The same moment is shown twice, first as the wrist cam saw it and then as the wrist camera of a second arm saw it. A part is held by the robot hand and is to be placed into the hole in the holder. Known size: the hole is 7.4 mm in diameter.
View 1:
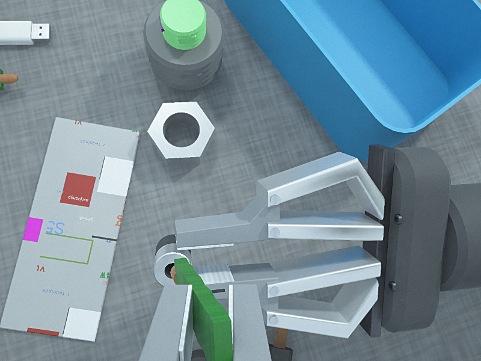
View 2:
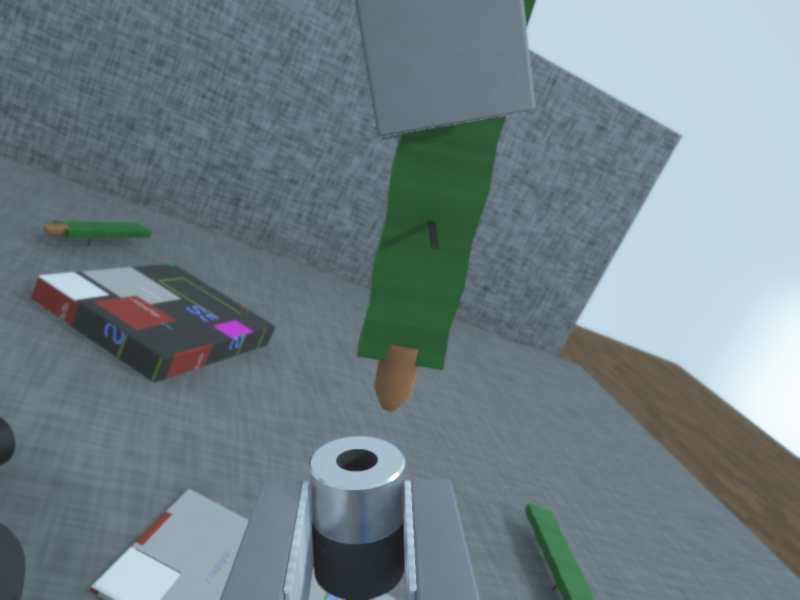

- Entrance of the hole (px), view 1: [172, 270]
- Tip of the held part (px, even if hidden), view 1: [177, 269]
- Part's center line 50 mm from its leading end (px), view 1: [201, 310]
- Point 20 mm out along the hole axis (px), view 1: [172, 293]
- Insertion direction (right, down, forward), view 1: [-0.15, -0.22, 0.96]
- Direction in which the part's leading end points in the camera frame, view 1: [-0.28, -0.03, 0.96]
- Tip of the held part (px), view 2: [388, 406]
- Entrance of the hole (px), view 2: [357, 459]
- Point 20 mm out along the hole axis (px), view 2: [354, 355]
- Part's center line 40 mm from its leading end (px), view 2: [439, 178]
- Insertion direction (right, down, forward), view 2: [0.00, 0.95, 0.33]
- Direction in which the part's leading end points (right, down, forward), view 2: [-0.19, 0.87, 0.45]
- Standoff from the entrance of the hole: 11.5 mm
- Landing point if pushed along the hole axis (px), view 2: [389, 466]
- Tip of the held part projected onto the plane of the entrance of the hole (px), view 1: [177, 258]

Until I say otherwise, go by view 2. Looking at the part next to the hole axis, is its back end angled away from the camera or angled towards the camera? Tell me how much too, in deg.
Towards, 9 deg

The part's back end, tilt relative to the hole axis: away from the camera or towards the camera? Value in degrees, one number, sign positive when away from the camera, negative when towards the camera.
-9

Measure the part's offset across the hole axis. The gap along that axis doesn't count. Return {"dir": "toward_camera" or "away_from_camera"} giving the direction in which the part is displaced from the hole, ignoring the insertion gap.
{"dir": "toward_camera"}

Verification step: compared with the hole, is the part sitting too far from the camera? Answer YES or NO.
NO

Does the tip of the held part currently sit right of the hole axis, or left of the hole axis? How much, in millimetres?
Right, 5.6 mm

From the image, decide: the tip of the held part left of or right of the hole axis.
Right

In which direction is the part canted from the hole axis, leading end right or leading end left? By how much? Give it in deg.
Left, 10 deg

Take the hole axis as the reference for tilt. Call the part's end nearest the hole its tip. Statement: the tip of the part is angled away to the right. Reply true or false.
false

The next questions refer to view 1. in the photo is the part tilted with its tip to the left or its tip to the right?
left

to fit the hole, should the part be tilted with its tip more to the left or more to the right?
right
